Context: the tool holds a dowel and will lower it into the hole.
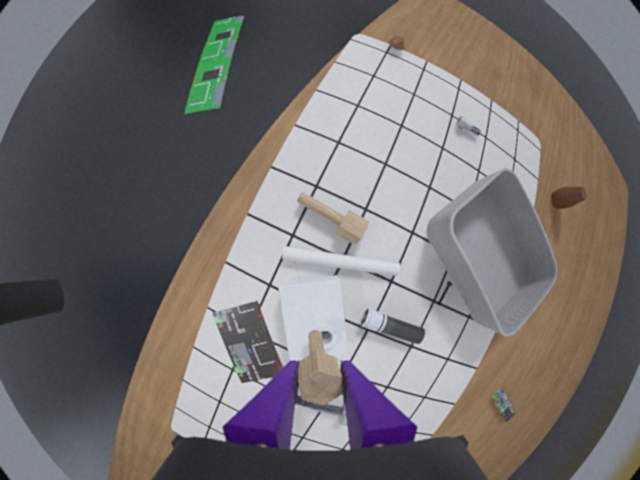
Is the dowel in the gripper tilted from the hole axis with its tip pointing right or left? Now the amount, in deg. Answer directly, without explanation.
left, 4 degrees

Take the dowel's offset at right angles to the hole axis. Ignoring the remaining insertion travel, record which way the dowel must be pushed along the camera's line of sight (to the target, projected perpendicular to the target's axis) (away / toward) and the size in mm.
Away, 6 mm

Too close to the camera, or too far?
Too close.

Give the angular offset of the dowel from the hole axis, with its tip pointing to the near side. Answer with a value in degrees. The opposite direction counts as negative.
6

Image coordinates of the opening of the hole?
x=325, y=337

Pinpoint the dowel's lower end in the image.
x=314, y=335

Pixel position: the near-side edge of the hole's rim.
x=325, y=330

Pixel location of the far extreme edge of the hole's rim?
x=325, y=344

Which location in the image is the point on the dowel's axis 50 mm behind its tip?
x=319, y=371

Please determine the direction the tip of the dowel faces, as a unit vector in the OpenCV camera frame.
[-0.07, -0.05, 1.00]

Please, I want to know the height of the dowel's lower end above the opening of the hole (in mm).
12 mm

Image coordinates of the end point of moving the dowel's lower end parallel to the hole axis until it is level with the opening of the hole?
x=315, y=331
